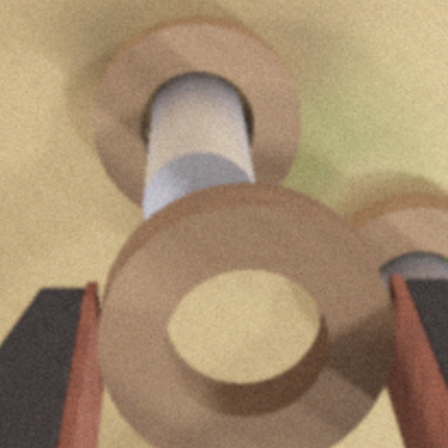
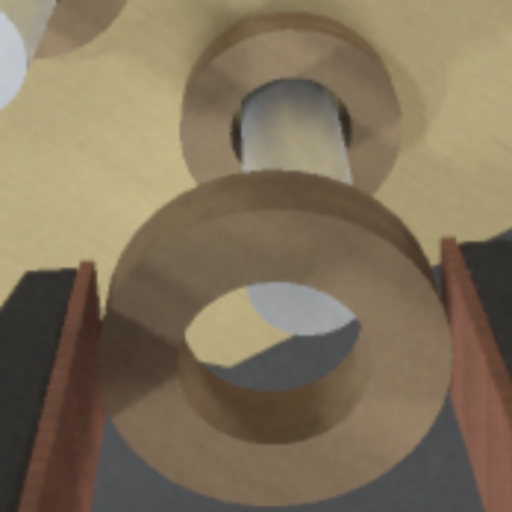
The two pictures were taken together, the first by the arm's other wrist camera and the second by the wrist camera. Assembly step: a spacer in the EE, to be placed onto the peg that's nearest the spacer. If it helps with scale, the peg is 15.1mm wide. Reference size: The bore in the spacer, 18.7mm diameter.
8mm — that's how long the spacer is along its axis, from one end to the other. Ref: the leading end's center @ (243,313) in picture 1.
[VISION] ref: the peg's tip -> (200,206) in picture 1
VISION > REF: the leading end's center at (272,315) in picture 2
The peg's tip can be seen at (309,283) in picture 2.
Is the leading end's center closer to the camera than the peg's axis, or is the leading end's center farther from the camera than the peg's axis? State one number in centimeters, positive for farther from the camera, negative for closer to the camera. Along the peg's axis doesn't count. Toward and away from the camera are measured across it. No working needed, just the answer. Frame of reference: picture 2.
-0.81
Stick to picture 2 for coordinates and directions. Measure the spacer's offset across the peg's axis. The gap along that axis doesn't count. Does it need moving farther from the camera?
Yes.
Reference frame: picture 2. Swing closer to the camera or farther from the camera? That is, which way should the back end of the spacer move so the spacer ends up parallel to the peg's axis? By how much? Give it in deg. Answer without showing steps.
Farther, 1.3°
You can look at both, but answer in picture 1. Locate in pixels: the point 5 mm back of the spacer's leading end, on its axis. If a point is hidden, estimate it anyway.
(245,332)
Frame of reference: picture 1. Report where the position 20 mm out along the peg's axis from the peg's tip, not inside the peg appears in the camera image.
(203,264)
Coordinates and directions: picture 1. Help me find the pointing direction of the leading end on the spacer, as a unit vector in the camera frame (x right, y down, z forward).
[-0.05, -0.30, 0.95]
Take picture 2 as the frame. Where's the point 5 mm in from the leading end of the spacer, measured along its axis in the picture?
(273,346)
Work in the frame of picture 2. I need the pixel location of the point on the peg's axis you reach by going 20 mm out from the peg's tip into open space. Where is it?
(324,398)
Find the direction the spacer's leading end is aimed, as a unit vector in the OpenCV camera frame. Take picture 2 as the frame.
[-0.01, -0.34, 0.94]
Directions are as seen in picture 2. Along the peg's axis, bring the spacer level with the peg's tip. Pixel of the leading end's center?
(266,228)
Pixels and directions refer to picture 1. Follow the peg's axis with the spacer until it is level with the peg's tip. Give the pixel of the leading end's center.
(237,261)
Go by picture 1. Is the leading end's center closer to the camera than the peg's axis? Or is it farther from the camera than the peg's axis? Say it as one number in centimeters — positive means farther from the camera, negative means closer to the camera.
0.82
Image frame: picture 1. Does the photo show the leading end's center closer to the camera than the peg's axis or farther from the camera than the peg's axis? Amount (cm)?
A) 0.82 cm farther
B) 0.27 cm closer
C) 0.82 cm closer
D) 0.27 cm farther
A
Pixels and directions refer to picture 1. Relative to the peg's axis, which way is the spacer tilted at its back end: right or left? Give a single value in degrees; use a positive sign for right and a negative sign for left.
0.4
